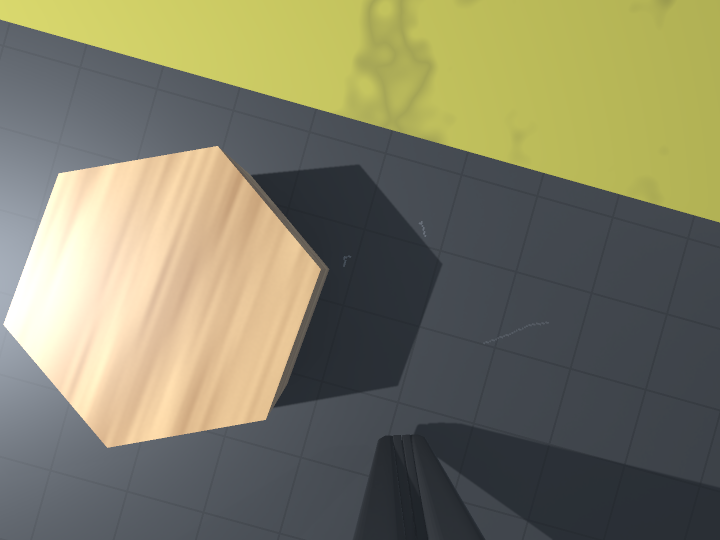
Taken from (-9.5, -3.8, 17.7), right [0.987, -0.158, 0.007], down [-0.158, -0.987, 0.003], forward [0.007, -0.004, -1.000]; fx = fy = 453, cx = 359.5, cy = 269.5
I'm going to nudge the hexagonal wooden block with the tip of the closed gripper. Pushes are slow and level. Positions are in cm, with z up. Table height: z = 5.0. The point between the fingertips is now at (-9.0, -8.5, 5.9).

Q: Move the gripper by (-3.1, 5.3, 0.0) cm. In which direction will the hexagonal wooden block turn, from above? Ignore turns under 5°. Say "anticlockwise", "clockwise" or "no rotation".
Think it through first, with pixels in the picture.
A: The push goes from (401, 440) to (250, 258).
In the picture, it goes mostly up.
The center of mass is at (188, 293). Projected to the push's height, it's at (196, 291).
The push's line passes right of the center of mass.
Pushing up, right of the center of mass, turns it counterclockwise.
Answer: anticlockwise
